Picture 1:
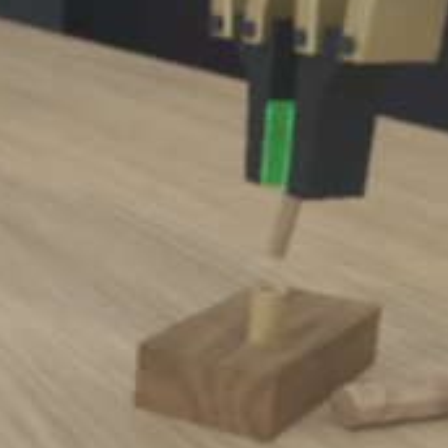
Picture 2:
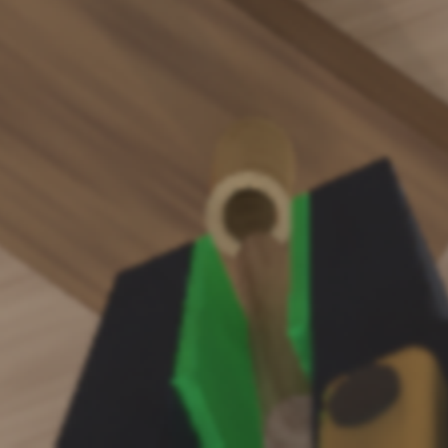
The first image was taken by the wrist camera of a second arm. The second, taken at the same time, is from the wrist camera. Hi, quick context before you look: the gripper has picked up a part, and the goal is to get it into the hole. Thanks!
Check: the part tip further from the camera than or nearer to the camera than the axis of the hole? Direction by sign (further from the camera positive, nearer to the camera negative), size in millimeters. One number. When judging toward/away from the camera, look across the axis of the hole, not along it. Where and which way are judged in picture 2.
-0.2
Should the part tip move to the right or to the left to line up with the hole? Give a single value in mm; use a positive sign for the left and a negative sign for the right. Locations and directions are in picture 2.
1.5
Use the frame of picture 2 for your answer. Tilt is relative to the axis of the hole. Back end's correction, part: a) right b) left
b
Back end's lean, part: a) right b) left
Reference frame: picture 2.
a
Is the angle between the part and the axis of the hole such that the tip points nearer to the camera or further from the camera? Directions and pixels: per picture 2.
further
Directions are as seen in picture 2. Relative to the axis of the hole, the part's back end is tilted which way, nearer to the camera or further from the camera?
nearer
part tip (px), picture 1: (275, 254)
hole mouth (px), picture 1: (270, 288)
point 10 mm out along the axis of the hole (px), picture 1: (273, 249)
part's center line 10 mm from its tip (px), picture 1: (287, 216)
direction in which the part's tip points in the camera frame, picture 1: [-0.22, 0.92, 0.33]
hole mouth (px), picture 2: (249, 216)
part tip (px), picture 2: (261, 261)
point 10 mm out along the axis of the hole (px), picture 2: (244, 267)
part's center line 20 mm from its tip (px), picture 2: (278, 337)
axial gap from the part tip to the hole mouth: 9.1 mm
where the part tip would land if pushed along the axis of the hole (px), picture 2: (264, 214)
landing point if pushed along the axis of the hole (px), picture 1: (271, 290)
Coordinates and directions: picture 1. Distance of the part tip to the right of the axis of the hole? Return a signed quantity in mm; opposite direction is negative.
0.5
